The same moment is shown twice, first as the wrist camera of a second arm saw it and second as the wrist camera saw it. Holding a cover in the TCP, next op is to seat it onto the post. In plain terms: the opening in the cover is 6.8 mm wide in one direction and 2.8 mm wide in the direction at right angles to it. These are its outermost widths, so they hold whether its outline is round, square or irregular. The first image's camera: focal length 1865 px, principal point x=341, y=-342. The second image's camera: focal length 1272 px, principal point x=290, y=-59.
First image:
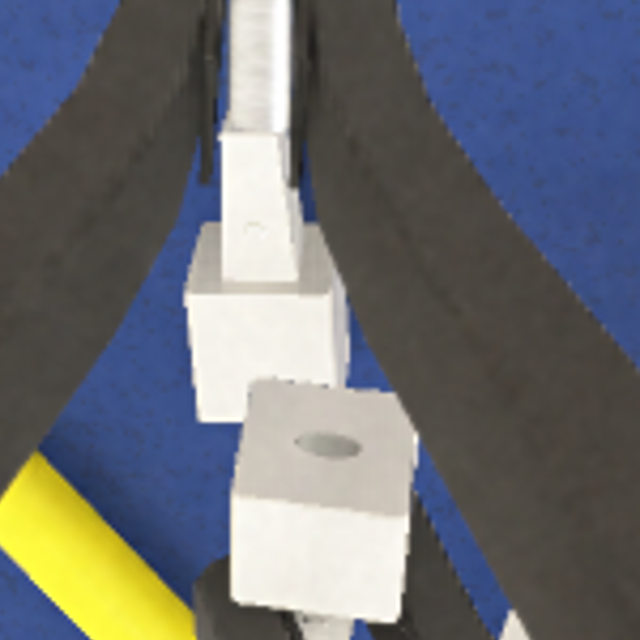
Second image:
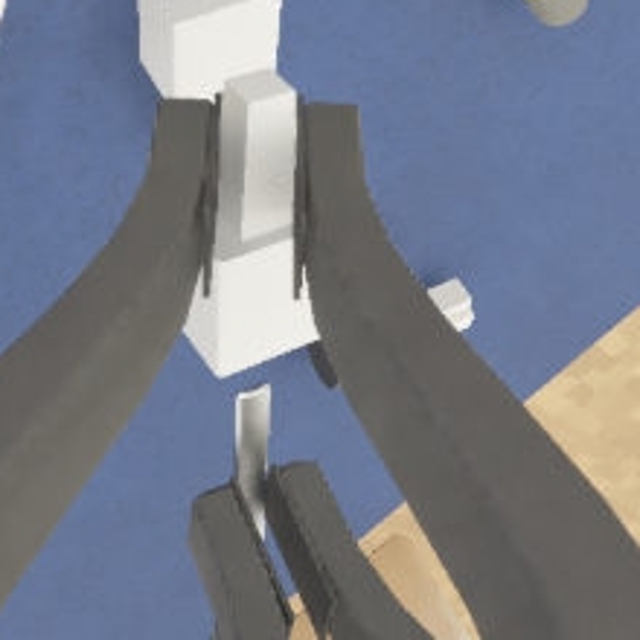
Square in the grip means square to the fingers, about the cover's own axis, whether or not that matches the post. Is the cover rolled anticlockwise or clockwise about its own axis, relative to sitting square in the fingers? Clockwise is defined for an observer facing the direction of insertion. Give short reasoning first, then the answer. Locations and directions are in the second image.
Across its leading end, its midline runs from x=194, y=347 to x=305, y=304
Square in the fingers, that would run from x=187, y=323 to x=314, y=327
So it's rolled about 31° anticlockwise
Answer: anticlockwise
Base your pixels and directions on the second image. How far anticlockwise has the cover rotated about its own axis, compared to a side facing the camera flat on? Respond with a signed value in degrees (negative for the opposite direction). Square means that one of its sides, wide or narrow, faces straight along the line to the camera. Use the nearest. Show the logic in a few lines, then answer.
Across its leading end, its midline runs from x=194, y=347 to x=305, y=304
Square to the camera, that would run from x=187, y=324 to x=314, y=327
So it's rolled about 31° anticlockwise
Answer: 31
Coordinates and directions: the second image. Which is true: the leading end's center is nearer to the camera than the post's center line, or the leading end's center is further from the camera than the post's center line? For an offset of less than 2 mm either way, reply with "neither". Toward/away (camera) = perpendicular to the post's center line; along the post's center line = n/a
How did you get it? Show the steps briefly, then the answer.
The second image: leading end at x=251, y=325, post at x=253, y=387
The first image: leading end at x=328, y=445, post at x=258, y=125
Let g be the gap along the axis, d the offset away from the second image's camera, and s the offset to the right in the second image
s ≈ -0.7 mm
In the second image it looks 8.2 mm out along the axis: 0.71 g + 0.71 d = 8.2
In the first image it looks 31.4 mm out along the axis: 0.65 g - 0.7 d + 0.3 s = 31.4
Solving: g = 29.4 mm, d = -17.9 mm
Answer: nearer
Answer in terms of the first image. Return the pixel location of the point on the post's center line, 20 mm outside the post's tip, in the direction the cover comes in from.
x=256, y=252
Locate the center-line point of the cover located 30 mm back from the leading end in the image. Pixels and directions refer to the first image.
x=318, y=598
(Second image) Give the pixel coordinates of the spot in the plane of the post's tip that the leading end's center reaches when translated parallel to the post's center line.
x=246, y=476
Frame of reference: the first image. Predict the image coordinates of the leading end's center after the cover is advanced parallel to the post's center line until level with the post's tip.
x=338, y=264
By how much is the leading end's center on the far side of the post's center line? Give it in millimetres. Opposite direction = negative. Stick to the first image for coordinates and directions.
-15.9
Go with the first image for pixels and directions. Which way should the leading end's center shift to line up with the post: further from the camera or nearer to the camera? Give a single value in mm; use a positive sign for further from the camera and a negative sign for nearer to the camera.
15.9
